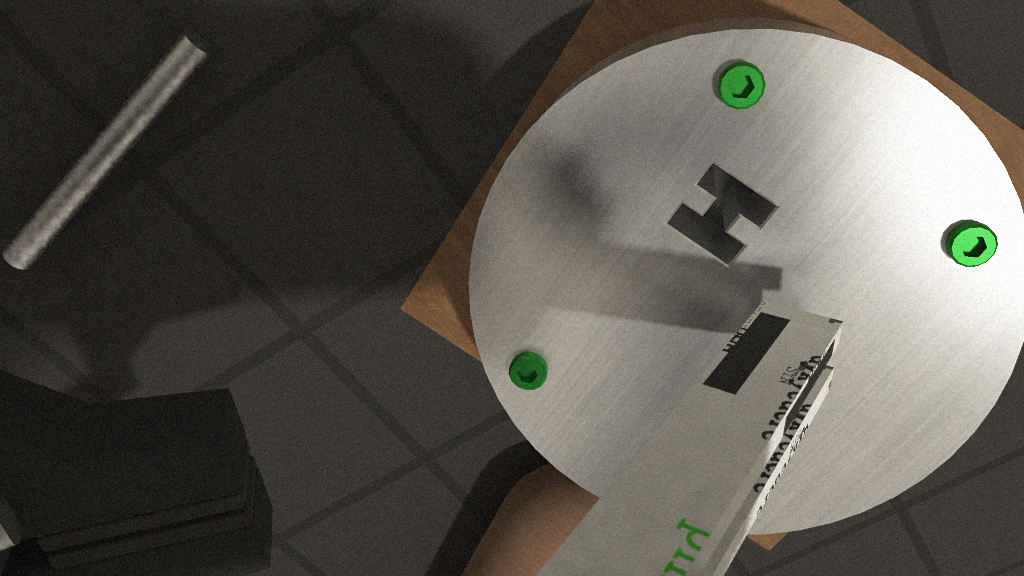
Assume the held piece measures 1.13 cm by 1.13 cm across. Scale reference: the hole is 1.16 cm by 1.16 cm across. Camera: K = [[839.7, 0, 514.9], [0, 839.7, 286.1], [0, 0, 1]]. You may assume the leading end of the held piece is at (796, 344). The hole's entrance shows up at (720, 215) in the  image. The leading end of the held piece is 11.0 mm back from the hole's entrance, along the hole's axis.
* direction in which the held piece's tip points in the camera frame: [0.55, -0.39, 0.74]

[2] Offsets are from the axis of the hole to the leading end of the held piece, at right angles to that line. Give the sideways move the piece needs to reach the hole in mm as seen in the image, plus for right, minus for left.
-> -6.7 mm

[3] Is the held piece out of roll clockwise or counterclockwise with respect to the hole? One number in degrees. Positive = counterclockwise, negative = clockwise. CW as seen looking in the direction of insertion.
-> 30

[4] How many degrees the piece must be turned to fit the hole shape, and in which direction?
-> 30° clockwise

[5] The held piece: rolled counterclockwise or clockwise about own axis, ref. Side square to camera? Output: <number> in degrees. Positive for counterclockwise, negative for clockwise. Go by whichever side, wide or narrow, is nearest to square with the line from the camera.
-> 20

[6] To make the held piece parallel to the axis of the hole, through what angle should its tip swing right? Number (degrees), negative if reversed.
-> -23
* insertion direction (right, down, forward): [0.19, -0.36, 0.91]
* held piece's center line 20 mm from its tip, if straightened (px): (815, 413)

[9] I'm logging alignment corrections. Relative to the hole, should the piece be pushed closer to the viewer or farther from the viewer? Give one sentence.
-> It should be pushed closer to the viewer.

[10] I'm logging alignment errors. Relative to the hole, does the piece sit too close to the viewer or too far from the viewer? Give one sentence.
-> It sits too far from the viewer.
